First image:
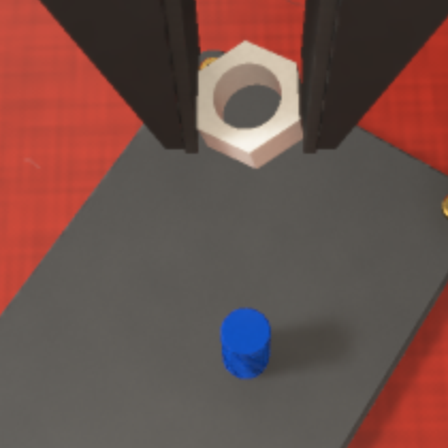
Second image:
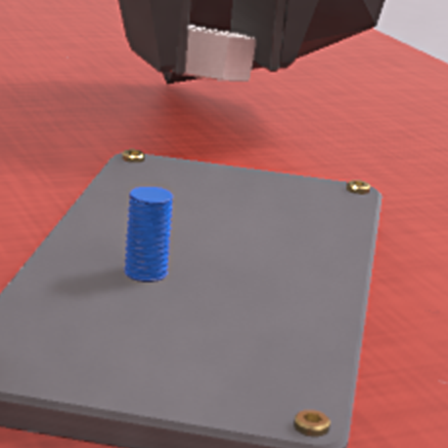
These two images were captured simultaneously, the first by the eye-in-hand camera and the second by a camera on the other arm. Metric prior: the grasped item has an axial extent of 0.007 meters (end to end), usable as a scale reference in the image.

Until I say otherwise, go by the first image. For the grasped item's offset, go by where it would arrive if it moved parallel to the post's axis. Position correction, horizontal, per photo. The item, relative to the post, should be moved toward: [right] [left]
Left
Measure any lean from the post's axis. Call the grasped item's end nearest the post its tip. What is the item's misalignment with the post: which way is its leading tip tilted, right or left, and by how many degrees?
Right, 8.5 degrees
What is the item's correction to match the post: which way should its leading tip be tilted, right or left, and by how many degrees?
Left, 8.5 degrees
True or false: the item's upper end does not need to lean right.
false
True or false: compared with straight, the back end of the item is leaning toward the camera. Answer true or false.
true
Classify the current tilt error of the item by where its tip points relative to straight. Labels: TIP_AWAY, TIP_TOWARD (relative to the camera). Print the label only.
TIP_AWAY
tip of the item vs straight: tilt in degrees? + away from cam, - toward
+8.4°
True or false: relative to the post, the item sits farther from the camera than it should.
True
